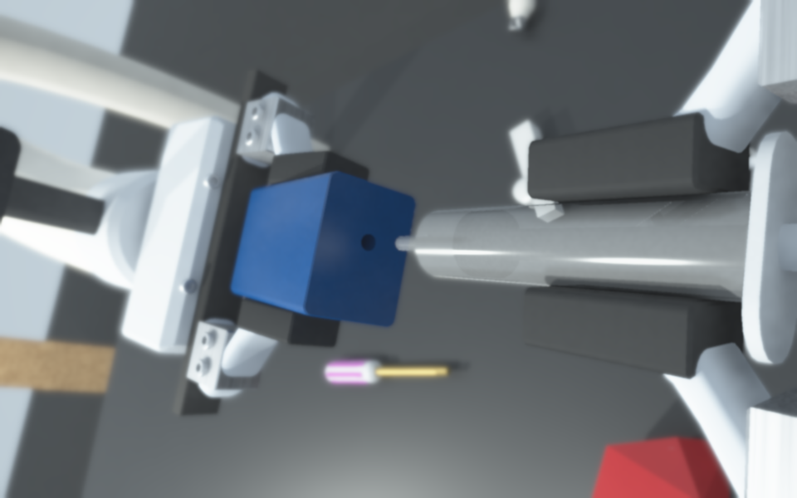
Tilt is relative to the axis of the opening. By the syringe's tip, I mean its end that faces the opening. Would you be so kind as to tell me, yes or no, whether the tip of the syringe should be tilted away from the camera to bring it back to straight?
Yes

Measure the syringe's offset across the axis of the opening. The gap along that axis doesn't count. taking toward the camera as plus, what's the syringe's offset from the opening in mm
-1.0 mm

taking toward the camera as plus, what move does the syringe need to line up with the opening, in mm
+1.0 mm

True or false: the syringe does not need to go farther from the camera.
True
